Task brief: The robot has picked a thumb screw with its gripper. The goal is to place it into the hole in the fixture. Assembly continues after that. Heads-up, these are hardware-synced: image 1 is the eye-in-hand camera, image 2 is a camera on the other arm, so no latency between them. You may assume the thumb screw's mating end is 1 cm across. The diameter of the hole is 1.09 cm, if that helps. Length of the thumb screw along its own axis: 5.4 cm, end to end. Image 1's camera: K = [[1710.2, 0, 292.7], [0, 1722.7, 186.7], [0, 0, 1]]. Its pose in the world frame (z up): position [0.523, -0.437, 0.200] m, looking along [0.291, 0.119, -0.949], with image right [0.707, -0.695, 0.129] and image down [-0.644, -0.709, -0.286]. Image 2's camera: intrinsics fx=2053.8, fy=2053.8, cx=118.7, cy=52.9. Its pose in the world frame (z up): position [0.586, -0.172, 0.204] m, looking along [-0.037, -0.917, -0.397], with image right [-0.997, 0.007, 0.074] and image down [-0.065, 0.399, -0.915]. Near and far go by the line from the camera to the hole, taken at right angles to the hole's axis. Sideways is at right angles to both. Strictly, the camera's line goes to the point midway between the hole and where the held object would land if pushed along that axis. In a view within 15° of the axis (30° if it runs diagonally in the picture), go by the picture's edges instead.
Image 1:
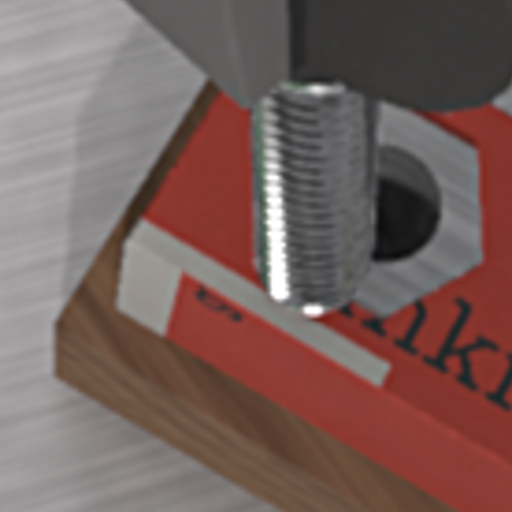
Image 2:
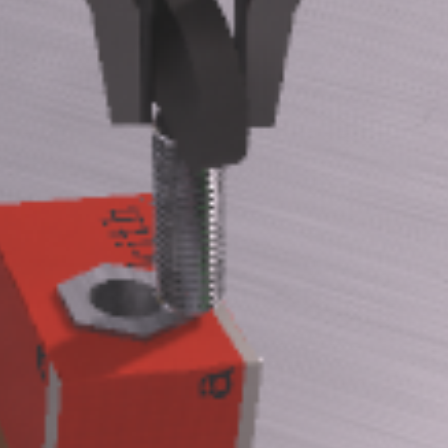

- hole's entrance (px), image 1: [381, 202]
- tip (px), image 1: [312, 264]
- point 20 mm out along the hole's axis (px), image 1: [427, 130]
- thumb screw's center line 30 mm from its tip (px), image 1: [316, 55]
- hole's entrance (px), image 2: [126, 298]
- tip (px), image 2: [189, 293]
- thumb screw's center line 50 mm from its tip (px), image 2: [188, 17]
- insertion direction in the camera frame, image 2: [-0.07, 0.91, 0.40]
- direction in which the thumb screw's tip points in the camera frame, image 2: [0.02, 0.77, 0.64]
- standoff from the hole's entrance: 1.5 mm
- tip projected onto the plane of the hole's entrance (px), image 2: [188, 302]
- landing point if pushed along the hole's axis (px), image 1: [310, 269]
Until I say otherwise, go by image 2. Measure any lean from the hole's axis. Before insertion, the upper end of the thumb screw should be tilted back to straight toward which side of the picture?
Right
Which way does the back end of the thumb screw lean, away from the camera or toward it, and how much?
Toward the camera, 16.4 degrees.
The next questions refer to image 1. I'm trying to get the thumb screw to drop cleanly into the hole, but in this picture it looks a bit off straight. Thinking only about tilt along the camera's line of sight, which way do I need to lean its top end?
Toward the camera
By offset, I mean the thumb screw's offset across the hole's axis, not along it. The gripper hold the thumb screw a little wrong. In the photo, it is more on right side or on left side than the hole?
Left side
